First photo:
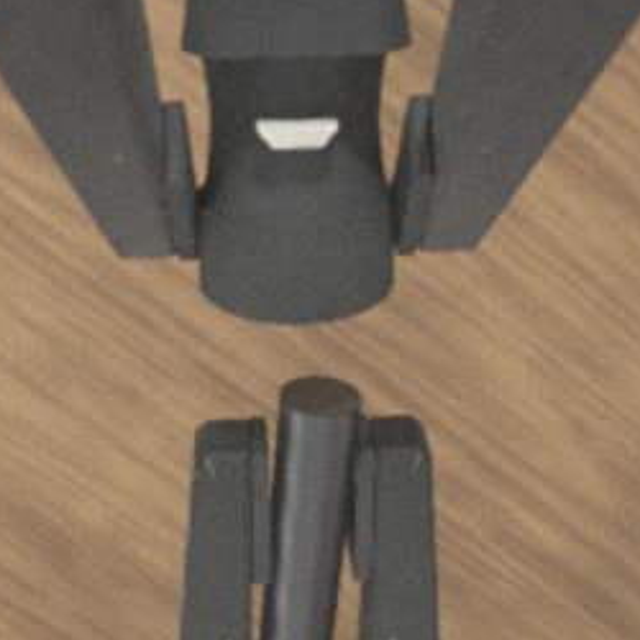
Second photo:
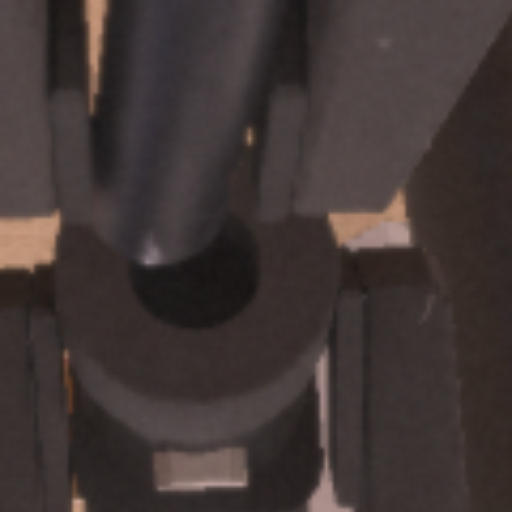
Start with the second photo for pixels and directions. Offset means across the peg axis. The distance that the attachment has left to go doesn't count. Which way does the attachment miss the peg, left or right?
right

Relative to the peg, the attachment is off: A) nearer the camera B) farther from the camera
B

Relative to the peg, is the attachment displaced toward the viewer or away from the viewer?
Away from the viewer

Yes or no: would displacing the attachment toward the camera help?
Yes

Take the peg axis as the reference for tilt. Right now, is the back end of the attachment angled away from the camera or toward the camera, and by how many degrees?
Away from the camera, 2 degrees

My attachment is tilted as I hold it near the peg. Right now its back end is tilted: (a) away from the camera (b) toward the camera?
a

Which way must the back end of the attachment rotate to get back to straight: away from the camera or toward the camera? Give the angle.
Toward the camera, 2°

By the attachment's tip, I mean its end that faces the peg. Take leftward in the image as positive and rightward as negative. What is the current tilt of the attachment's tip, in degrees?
5°

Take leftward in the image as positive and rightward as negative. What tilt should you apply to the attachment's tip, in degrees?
-5°
